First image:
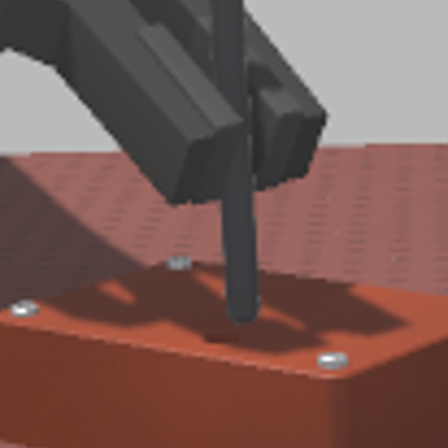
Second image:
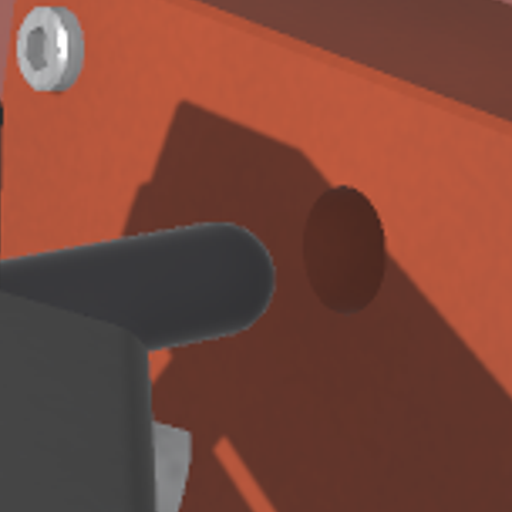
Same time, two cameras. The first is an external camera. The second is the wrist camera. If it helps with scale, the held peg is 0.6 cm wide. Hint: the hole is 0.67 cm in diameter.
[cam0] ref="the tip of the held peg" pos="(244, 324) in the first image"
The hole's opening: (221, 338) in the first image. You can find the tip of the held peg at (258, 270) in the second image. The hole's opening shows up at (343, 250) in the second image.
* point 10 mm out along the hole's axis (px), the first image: (219, 281)
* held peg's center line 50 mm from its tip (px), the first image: (228, 33)
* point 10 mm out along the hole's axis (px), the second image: (191, 259)
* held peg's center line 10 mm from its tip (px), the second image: (113, 299)
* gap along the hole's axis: 2.6 mm
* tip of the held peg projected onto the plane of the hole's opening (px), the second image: (296, 268)
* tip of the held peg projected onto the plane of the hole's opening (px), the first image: (244, 338)

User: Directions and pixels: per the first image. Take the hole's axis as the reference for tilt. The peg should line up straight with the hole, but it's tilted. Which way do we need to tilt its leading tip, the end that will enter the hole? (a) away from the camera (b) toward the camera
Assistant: a

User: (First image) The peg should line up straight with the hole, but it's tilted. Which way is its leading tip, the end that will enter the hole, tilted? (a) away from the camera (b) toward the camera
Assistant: b

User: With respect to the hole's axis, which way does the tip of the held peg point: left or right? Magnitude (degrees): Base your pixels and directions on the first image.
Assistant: right, 1°

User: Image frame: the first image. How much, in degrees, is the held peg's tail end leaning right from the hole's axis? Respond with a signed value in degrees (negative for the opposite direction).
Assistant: -1

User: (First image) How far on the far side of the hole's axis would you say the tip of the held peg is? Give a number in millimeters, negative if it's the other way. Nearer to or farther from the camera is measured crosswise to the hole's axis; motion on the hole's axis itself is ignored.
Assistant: -0.6

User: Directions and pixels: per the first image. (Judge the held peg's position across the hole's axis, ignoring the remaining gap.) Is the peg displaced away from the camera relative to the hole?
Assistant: No
